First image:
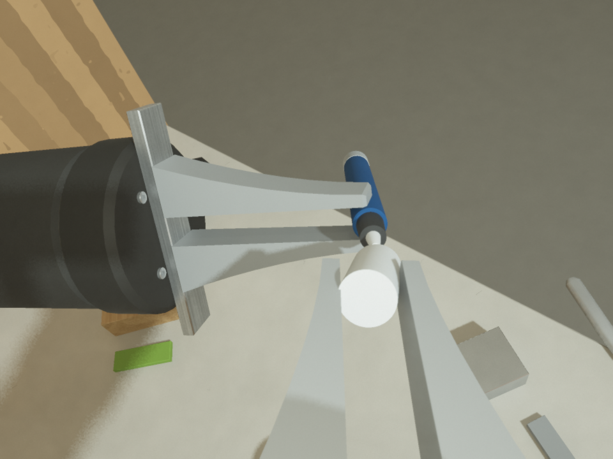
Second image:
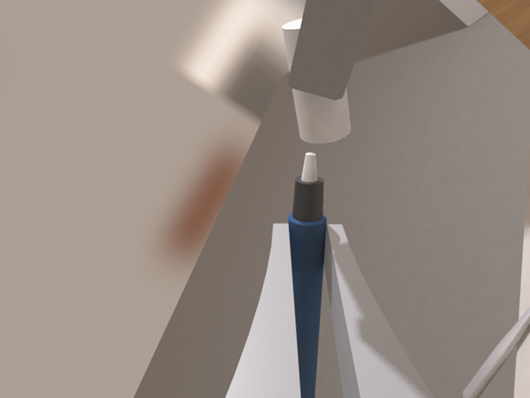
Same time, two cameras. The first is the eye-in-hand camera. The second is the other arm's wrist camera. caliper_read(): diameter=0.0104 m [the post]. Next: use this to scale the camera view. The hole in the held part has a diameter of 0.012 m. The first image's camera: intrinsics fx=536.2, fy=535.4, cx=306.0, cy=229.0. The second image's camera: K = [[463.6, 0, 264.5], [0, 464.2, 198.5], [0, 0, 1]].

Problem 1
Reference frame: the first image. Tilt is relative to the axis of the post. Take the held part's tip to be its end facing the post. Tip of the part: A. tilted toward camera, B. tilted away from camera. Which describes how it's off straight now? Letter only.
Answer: B

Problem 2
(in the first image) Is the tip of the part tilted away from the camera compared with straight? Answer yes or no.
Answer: yes

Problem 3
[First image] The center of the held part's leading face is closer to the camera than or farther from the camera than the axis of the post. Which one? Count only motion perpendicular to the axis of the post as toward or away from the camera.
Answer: farther

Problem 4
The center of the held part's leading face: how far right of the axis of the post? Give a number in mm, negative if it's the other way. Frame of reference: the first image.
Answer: -1

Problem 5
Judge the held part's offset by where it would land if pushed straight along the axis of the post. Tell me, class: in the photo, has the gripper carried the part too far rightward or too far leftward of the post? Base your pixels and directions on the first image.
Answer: It has carried it too far leftward.

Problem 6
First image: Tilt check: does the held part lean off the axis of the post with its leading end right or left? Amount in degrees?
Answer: 7 degrees right
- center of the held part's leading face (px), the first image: (376, 267)
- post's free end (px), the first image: (375, 247)
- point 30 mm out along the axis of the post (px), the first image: (385, 288)
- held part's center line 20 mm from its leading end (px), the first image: (371, 284)
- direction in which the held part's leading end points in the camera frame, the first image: [0.20, -0.17, 0.96]
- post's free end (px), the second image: (310, 154)
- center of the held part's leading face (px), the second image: (325, 133)
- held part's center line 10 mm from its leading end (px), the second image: (321, 102)
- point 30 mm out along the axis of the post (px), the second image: (315, 56)
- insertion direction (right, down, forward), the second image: [-0.02, 0.94, 0.35]
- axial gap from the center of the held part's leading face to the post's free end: 7 mm
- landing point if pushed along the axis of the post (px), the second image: (324, 154)
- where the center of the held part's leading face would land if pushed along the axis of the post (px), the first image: (374, 259)

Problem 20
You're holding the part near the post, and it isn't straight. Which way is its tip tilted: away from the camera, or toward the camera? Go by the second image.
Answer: away

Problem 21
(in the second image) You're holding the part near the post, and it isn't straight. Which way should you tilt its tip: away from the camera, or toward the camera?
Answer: toward

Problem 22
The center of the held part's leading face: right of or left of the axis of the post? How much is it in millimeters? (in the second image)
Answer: 4 mm right

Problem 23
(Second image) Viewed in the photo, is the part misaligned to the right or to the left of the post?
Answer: Right
